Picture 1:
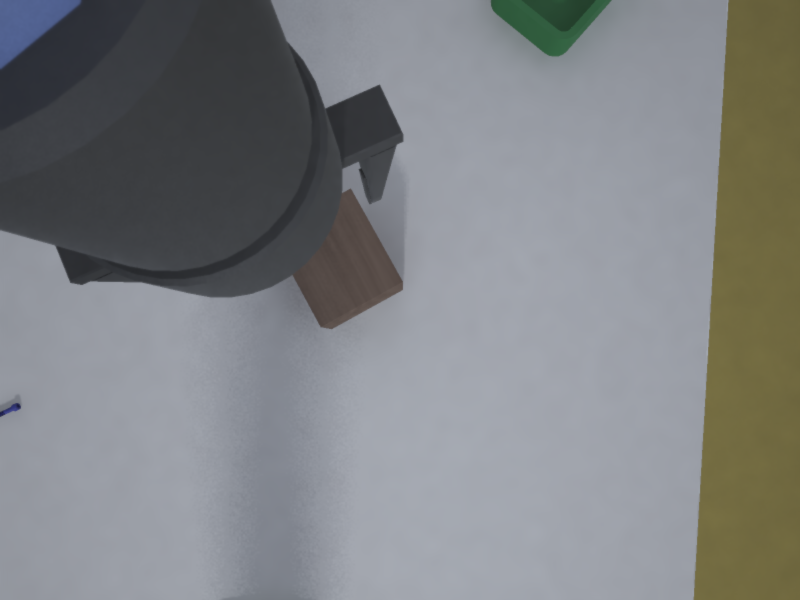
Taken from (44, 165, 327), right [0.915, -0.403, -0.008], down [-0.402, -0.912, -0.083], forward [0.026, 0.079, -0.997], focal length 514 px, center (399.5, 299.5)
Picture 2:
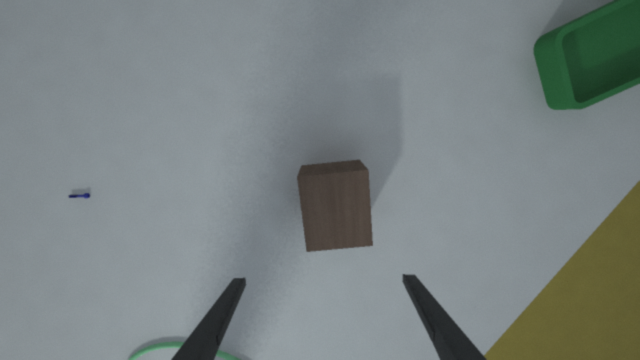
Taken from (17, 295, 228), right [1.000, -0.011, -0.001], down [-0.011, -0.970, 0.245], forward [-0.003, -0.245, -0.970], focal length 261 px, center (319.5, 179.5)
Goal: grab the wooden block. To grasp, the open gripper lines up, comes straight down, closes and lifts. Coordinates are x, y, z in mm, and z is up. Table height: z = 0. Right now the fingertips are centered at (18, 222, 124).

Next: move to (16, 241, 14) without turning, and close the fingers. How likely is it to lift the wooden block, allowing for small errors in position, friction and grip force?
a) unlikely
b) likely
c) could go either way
c
